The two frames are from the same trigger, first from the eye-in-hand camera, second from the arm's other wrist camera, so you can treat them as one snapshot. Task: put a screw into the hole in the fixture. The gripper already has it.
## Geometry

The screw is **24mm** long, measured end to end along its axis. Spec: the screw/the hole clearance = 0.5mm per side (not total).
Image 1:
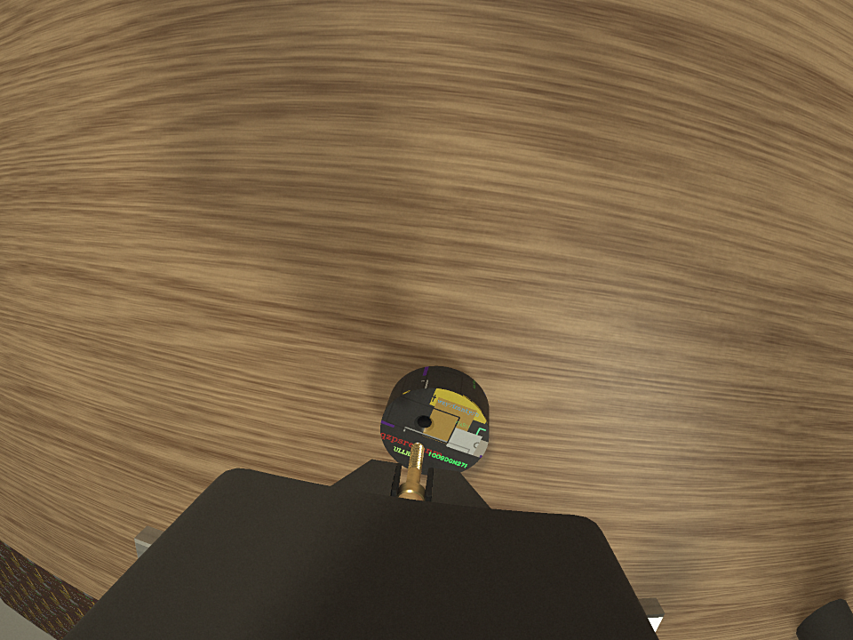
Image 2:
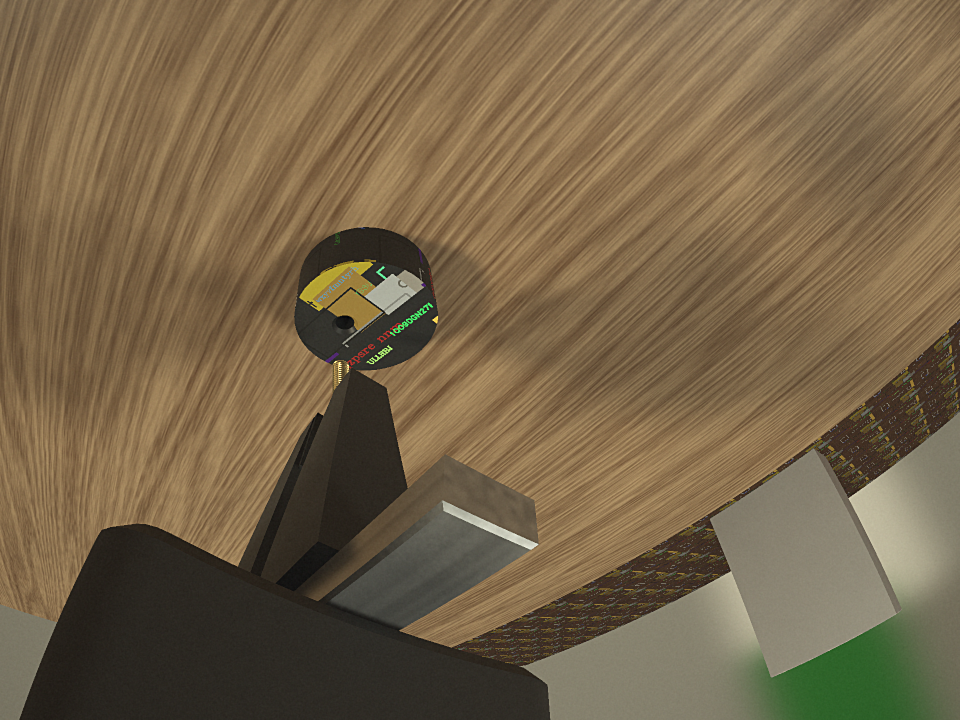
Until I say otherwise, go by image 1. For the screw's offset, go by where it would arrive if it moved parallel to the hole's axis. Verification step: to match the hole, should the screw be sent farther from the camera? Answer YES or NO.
YES
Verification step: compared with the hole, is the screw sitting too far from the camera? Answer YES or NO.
NO
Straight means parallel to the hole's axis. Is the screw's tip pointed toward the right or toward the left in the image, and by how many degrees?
Toward the left, 3°
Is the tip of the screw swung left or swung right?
It's swung left.
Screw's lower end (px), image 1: [417, 447]
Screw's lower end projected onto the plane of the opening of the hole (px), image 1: [423, 421]
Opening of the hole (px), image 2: [344, 324]
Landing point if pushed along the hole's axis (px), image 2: [341, 324]
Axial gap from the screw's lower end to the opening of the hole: 15 mm
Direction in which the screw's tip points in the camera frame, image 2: [-0.20, -0.68, 0.70]
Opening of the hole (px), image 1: [424, 423]
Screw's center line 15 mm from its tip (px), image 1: [413, 479]
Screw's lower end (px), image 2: [340, 365]
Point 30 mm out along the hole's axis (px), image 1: [411, 482]
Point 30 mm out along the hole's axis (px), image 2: [344, 417]
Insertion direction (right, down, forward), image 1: [0.12, -0.37, 0.92]
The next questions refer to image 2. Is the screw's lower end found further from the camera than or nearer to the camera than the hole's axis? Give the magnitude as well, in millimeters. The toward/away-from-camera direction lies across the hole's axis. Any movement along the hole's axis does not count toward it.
0 mm
